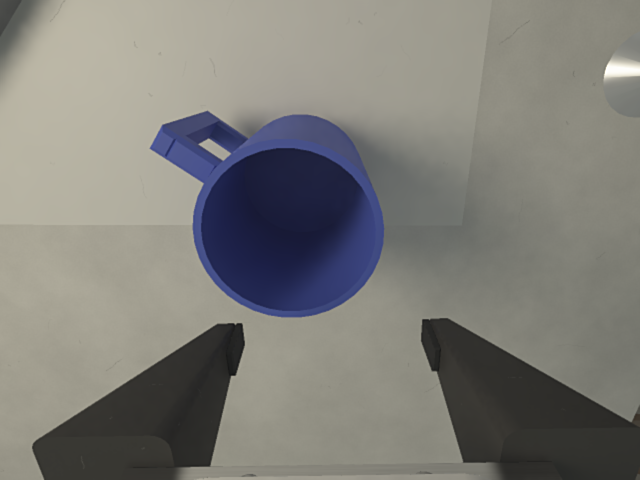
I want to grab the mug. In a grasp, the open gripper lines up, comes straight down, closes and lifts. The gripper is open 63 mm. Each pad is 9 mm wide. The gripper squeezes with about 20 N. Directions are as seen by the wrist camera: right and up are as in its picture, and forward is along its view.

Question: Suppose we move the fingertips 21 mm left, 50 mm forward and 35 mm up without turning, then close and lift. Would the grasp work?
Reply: No.
